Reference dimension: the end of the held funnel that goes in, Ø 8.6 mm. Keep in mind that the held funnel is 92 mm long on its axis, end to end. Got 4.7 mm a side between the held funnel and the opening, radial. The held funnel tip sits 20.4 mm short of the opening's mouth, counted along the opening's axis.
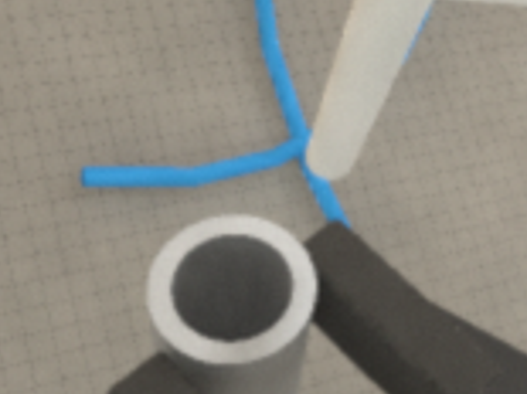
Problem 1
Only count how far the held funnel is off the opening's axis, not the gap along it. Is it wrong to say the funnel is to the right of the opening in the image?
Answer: No
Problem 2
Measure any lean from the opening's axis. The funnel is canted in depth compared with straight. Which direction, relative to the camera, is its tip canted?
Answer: Away from the camera
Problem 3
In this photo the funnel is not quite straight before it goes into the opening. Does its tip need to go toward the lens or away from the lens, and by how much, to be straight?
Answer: Toward the lens, 6°
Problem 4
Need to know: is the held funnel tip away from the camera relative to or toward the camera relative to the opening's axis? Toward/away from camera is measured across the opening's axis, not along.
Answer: Away
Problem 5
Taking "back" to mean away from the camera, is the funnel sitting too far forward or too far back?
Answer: too far back
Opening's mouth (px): (232, 286)
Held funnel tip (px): (329, 157)
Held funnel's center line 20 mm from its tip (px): (356, 90)
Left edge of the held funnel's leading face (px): (305, 154)
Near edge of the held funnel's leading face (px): (327, 179)
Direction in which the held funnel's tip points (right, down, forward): [-0.30, 0.51, 0.81]
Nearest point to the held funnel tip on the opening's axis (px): (235, 217)
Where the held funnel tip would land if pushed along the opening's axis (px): (318, 228)
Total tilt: 9 degrees
